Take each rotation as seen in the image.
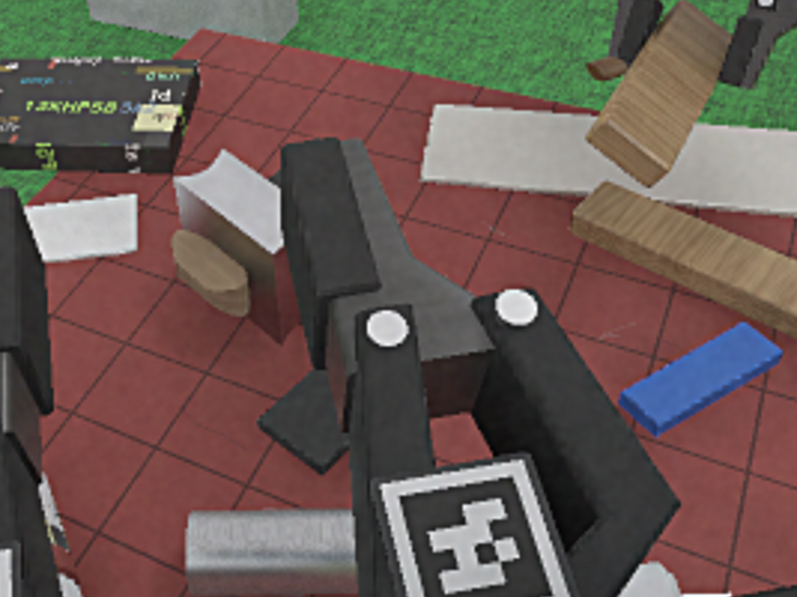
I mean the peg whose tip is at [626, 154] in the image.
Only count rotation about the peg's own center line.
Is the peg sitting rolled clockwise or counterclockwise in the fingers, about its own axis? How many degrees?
28° clockwise
